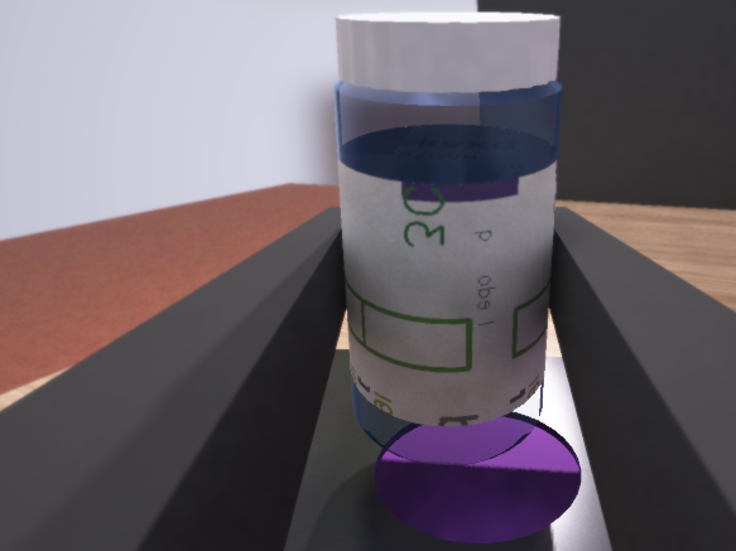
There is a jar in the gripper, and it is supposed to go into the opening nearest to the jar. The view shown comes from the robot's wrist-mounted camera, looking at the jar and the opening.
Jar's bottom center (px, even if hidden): (447, 395)
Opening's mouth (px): (476, 463)
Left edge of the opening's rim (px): (375, 465)
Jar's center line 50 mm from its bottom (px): (447, 214)
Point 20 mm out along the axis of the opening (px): (474, 384)
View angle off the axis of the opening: 55 degrees
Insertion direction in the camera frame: [0.03, 0.99, 0.11]
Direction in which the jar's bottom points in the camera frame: [0.00, 0.96, 0.29]
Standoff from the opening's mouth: 12 mm
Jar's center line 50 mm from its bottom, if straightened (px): (441, 203)
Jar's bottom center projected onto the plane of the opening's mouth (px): (449, 440)
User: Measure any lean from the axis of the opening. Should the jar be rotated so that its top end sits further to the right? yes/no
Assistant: no
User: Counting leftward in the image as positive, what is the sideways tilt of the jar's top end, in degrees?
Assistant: -2°
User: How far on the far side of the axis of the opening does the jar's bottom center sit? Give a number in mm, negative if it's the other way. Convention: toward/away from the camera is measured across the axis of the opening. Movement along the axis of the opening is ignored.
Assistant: 9
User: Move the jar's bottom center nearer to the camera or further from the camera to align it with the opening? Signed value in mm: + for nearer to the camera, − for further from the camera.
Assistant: 9
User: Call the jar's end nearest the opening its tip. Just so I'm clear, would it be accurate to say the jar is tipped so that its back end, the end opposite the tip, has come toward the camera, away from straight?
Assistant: Yes
